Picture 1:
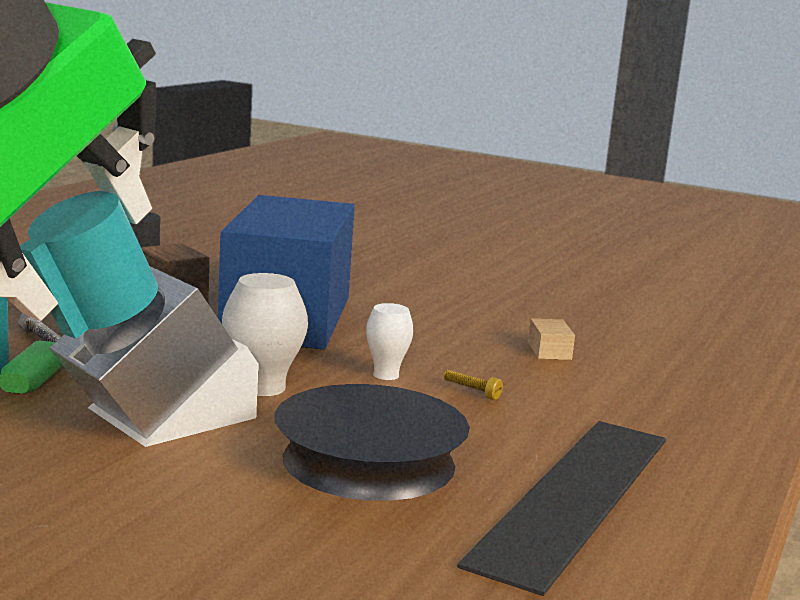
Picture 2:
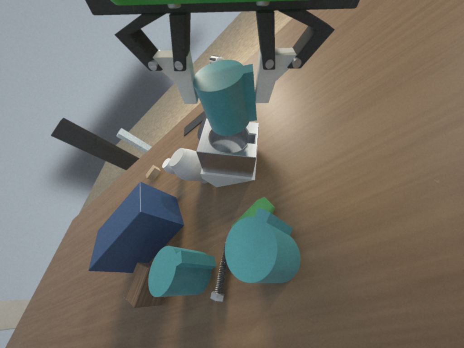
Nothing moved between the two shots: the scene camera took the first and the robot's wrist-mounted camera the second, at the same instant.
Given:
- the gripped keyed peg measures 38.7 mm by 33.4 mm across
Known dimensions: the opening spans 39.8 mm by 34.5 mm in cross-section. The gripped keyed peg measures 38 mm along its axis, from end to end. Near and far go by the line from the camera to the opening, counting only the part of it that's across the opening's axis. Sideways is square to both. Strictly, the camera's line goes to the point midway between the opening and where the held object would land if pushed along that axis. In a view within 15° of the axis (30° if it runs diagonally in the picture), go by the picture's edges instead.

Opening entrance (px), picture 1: (122, 318)
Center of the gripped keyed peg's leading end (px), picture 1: (114, 301)
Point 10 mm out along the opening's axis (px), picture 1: (108, 300)
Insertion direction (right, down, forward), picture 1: [0.36, 0.70, 0.62]
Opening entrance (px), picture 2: (229, 136)
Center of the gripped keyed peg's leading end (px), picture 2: (229, 120)
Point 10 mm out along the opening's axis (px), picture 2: (228, 127)
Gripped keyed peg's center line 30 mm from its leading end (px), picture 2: (220, 85)
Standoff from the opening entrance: 11.8 mm
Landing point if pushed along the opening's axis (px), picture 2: (230, 130)
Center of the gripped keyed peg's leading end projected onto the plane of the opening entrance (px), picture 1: (131, 323)
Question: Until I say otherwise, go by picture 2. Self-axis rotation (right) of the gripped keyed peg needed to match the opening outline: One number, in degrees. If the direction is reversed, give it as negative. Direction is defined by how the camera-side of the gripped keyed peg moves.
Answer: -7.2
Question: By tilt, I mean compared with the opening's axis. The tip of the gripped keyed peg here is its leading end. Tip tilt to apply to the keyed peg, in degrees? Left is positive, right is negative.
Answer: +9.8°
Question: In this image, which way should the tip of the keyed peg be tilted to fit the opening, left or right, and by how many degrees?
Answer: Left, 9.8 degrees
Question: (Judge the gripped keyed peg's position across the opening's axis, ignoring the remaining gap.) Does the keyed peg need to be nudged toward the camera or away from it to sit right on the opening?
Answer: Toward it
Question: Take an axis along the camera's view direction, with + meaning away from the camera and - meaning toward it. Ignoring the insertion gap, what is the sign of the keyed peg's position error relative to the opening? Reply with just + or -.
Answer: +
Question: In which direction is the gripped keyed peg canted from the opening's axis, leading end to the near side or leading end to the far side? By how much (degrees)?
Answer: Near side, 1.1°
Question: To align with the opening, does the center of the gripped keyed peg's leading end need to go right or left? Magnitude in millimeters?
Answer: Left, 1.2 mm
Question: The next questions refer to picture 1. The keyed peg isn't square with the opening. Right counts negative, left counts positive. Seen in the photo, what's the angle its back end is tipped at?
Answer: -9.4°
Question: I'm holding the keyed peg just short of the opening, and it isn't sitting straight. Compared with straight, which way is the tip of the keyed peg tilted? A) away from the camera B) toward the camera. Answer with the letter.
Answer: B
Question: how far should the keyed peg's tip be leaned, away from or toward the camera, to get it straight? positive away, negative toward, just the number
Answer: +3.1°
